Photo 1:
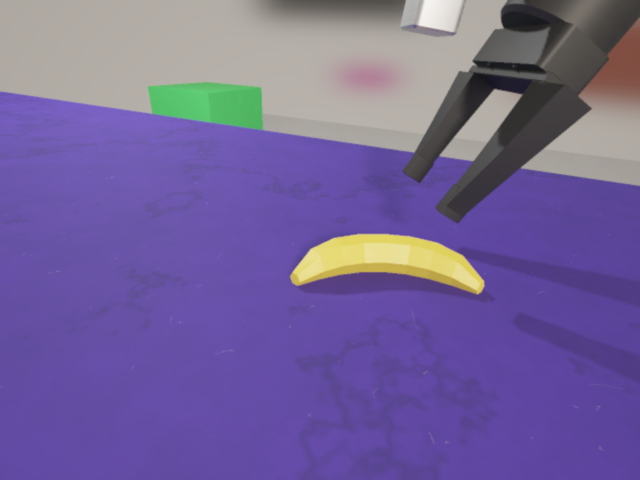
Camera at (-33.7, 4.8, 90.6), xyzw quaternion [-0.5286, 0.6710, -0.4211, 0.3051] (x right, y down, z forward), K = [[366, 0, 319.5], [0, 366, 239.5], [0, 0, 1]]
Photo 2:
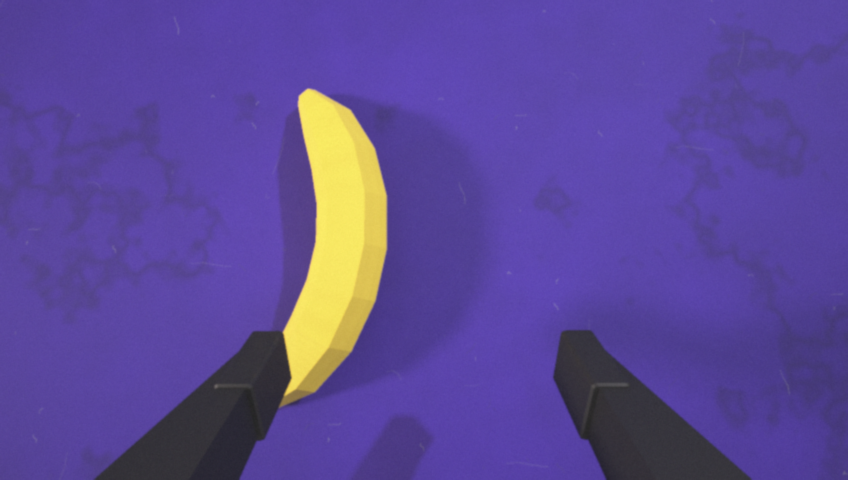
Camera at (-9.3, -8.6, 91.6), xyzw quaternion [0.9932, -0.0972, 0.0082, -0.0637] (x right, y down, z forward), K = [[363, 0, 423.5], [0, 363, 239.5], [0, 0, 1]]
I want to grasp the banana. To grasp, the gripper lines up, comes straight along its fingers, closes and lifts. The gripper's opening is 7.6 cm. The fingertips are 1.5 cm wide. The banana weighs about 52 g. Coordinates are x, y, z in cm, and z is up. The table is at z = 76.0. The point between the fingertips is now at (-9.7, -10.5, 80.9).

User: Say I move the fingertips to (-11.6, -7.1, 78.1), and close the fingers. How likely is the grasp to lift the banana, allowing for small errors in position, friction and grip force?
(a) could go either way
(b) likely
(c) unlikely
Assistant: a

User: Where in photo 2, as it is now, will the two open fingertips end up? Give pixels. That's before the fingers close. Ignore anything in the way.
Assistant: (252, 257) and (456, 257)

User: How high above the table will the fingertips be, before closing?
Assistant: 2.1 cm
